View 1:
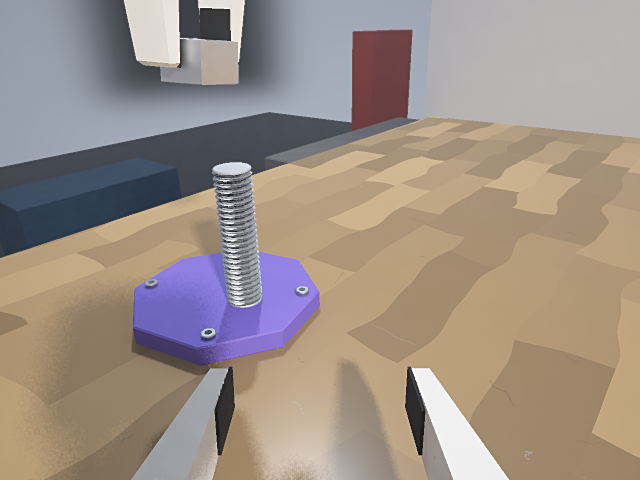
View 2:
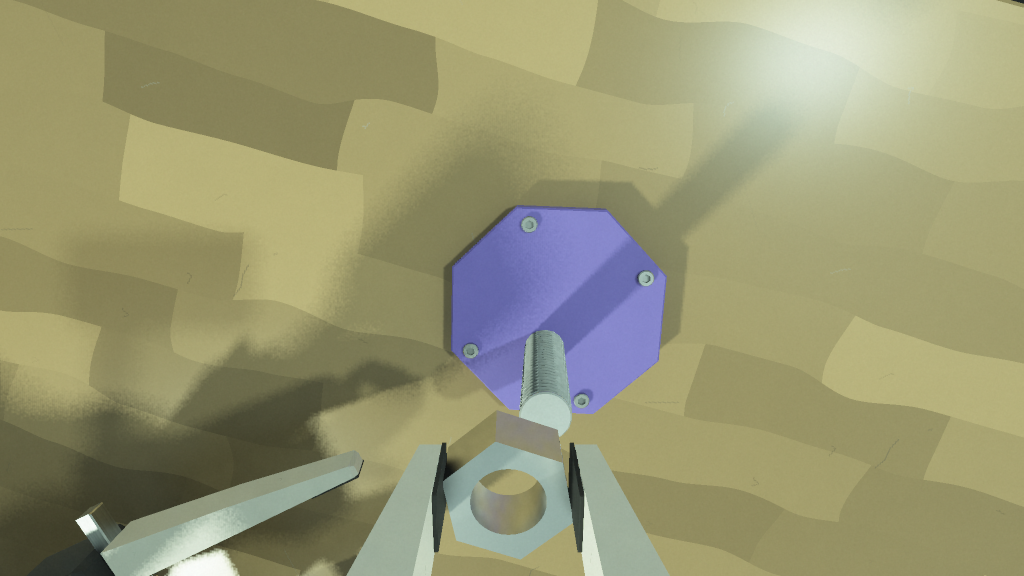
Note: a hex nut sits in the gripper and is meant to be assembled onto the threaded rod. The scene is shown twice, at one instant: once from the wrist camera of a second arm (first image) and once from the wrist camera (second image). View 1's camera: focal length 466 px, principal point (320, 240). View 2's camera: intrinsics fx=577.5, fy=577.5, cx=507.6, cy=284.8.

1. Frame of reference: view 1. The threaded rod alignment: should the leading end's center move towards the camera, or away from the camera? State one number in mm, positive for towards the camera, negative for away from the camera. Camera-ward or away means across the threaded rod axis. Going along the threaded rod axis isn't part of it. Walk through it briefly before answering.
View 1: leading end at (199, 80), threaded rod at (231, 167)
View 2: leading end at (508, 465), threaded rod at (545, 417)
Let g be the gap along the axis, d the offset away from view 1's camera, and s the offset to the right in view 1
s ≈ -8.3 mm
In view 1 it looks 31.0 mm out along the axis: 0.96 g + 0.27 d + 0.01 s = 31.0
In view 2 it looks -8.9 mm across the axis (right is positive): 0.82 d + 0.57 s = -8.9
Solving: g = 33.8 mm, d = -5.1 mm
Answer: -5.1

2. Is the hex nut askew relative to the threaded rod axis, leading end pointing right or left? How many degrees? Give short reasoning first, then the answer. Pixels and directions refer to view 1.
Leading end at (199, 80)
10 mm back along its center line: (198, 50)
If it were straight, that would be at (195, 50)
The difference has a component of 2.4 px right
At about 2.96 px/mm, that's 2.4 / 2.96 = 0.8 mm
Its rear end leans asin(0.8 / 10) = 5° that way, so its leading end points left
Answer: 5° left
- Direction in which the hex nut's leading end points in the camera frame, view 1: [-0.06, 0.92, 0.40]
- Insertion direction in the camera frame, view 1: [0.02, 0.91, 0.42]
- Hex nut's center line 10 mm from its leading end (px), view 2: (508, 491)
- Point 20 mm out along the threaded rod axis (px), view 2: (546, 451)
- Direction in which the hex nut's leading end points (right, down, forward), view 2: [0.00, -0.28, 0.96]
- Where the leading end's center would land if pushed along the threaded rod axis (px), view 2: (514, 404)
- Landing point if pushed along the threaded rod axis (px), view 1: (210, 172)
